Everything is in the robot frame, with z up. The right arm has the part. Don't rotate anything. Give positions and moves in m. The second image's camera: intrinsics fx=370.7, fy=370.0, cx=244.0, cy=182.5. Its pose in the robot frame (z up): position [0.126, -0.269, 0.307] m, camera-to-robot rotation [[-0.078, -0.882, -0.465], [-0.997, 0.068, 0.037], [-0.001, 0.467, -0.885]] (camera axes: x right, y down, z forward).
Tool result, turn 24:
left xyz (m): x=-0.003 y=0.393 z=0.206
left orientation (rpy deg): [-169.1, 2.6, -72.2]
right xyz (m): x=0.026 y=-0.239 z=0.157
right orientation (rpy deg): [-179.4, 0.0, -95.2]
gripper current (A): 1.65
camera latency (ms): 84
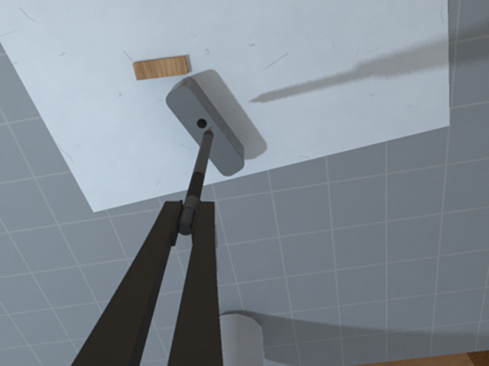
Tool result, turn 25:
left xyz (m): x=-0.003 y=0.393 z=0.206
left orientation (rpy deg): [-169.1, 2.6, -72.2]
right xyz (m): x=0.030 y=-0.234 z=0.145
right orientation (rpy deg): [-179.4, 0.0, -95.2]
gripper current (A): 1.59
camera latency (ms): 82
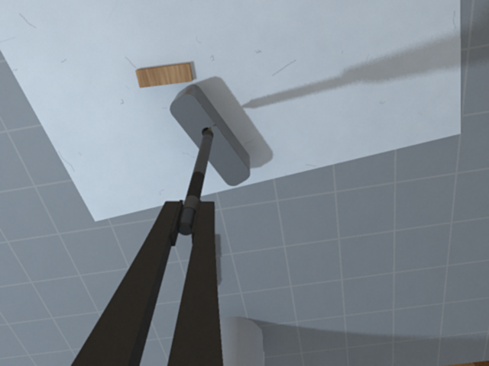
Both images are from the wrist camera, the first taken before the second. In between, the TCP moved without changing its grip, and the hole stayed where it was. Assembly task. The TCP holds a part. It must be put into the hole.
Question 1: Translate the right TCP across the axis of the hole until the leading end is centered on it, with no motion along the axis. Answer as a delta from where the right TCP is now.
x=-0.005 y=0.004 z=0.000
